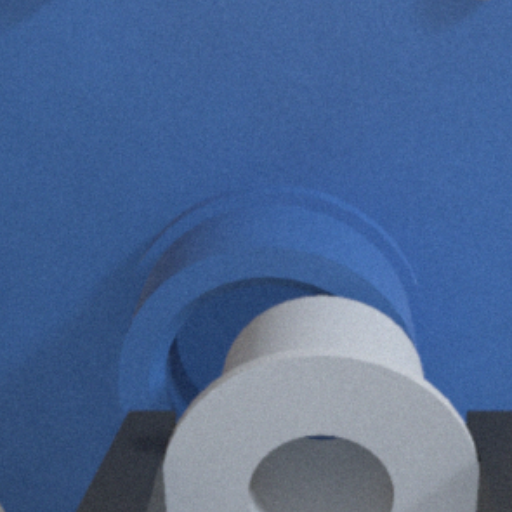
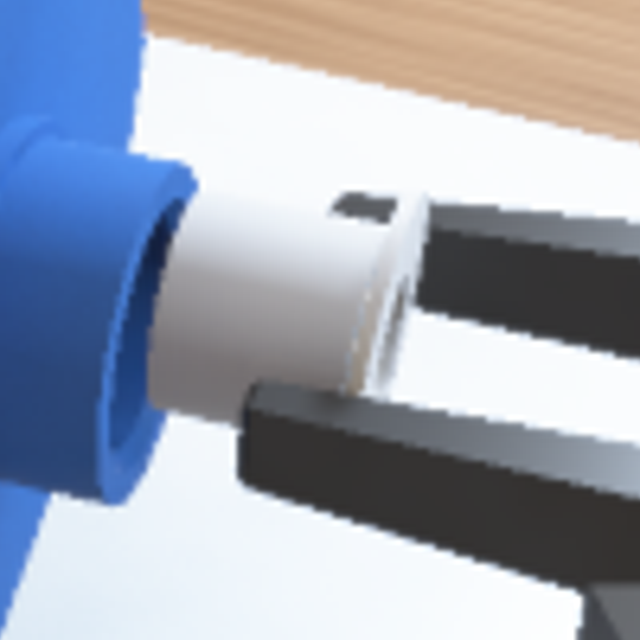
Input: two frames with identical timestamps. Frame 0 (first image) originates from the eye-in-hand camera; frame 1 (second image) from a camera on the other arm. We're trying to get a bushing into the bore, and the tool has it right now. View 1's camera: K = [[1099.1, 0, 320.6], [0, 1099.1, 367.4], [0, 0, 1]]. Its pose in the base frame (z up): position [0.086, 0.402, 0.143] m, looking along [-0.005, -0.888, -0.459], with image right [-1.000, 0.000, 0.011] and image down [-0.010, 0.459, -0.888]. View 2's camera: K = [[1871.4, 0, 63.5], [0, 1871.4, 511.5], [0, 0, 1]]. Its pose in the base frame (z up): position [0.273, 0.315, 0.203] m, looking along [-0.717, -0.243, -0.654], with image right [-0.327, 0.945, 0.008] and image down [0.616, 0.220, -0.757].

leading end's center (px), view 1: (322, 387)
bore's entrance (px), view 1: (269, 388)
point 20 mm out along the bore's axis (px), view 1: (263, 464)
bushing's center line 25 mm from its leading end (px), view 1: (321, 490)
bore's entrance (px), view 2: (152, 337)
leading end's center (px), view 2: (181, 299)
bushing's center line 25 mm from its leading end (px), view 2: (378, 343)
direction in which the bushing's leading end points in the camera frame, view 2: [-0.94, -0.24, 0.23]
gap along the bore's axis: 1.5 mm
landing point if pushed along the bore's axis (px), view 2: (170, 297)
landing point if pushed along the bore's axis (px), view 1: (322, 382)
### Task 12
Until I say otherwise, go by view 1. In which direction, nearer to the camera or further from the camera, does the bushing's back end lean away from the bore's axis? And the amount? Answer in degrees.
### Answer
further, 1°
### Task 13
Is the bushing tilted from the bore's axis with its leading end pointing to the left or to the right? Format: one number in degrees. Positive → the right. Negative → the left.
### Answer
0
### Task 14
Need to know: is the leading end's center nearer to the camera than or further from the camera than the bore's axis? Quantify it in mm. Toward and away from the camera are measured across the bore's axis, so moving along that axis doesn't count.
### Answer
nearer, 1.4 mm
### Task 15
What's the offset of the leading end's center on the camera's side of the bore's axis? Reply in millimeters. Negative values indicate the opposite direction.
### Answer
+1.4
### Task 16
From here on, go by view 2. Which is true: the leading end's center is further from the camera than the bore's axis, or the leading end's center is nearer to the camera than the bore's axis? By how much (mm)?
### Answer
further, 5.4 mm
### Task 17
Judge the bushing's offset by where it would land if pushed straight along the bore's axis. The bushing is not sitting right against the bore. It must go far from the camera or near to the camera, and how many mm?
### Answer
Near to the camera, by 5.4 mm.
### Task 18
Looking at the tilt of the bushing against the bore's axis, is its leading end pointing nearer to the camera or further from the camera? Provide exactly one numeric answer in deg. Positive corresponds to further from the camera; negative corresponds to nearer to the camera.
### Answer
0
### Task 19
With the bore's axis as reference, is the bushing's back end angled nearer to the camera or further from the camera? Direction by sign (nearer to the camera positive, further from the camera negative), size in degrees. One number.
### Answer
0
